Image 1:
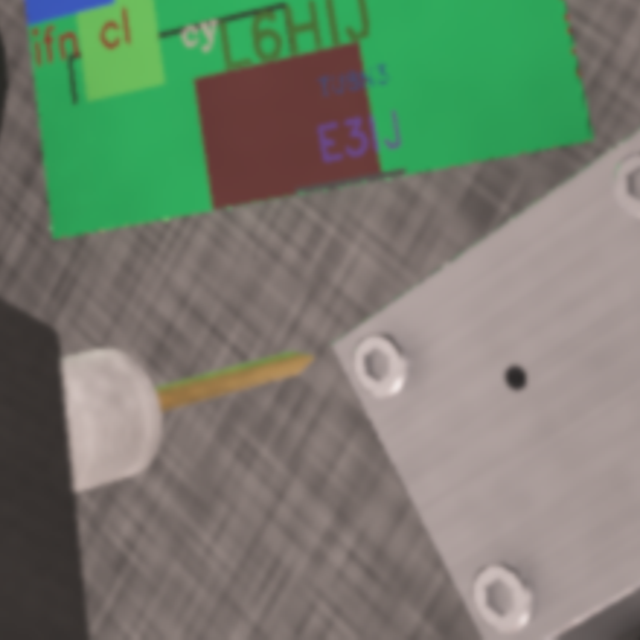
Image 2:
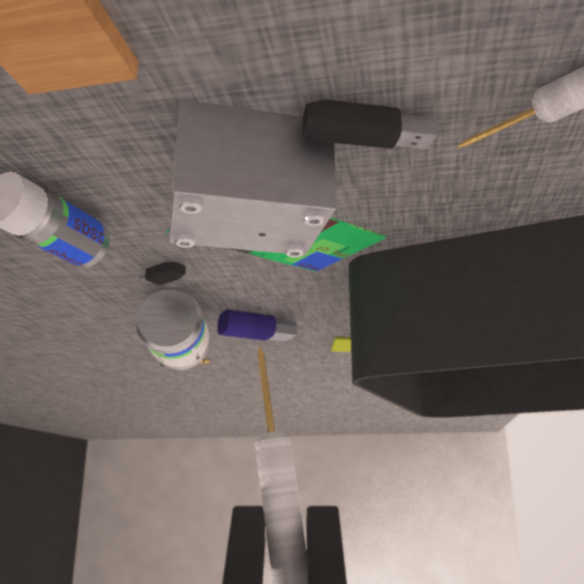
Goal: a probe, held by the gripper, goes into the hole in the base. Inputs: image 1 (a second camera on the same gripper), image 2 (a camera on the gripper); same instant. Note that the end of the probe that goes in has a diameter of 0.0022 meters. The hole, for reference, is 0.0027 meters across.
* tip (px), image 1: (313,357)
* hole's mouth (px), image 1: (515,377)
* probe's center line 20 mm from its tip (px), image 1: (185,392)
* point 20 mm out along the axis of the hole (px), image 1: (425,384)
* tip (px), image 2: (259,346)
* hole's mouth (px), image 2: (262,234)
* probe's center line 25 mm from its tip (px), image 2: (270,424)
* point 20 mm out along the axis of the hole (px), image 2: (261,291)
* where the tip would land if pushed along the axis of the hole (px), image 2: (261,239)
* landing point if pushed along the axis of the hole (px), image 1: (493,347)
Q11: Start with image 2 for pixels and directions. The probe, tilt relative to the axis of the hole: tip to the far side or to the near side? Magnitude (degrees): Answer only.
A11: far side, 3 degrees
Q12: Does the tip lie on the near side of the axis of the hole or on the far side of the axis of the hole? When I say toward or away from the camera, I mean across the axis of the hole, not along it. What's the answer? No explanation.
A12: far side
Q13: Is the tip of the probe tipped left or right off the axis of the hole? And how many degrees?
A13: left, 8 degrees
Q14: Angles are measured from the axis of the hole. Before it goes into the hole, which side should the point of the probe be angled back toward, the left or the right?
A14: It should be angled back toward the right.
